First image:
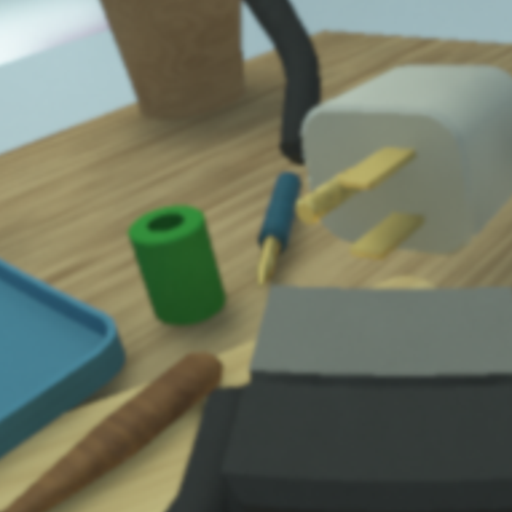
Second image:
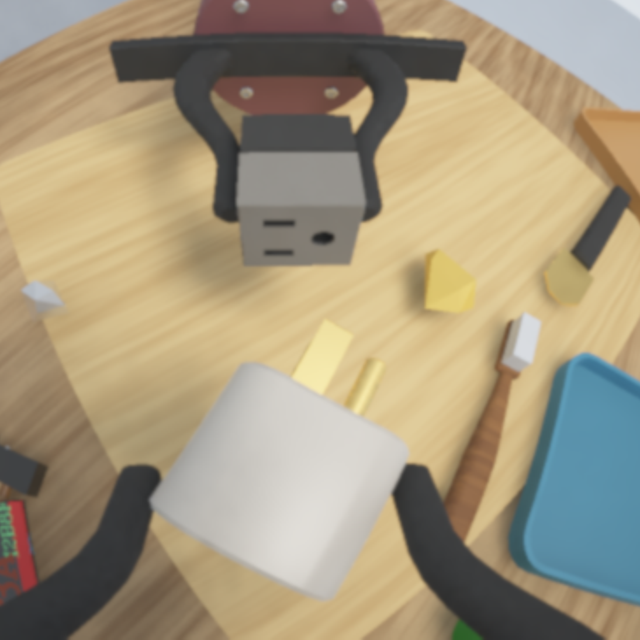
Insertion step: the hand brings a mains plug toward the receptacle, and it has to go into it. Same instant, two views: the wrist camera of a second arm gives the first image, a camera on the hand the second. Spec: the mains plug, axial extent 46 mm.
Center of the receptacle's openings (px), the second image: (299, 238)
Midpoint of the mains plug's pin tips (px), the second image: (352, 349)
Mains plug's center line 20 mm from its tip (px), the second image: (307, 434)
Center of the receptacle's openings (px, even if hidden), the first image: (391, 368)
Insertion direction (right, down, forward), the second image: [0.00, -0.80, 0.60]
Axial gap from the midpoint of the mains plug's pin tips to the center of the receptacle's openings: 31.5 mm
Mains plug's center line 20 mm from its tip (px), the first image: (393, 173)
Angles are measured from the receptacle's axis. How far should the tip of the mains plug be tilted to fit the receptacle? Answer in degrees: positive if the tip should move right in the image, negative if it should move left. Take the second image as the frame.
-29°
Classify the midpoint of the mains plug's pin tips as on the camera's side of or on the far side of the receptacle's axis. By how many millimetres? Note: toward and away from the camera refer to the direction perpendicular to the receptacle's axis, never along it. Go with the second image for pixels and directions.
Camera's side, 4.7 mm
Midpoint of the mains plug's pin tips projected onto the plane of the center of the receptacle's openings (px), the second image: (340, 224)
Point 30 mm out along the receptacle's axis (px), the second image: (303, 353)
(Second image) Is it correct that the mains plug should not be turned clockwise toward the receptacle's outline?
Yes
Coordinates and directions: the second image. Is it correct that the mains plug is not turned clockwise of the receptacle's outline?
No
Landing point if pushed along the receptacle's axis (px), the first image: (314, 333)
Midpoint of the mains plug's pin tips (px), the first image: (333, 217)
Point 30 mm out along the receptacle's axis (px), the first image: (391, 252)
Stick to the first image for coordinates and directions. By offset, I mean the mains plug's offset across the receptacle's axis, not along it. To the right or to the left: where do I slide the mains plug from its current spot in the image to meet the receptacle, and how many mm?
To the right, 10.1 mm
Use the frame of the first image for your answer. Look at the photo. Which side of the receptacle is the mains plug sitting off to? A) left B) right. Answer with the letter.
A
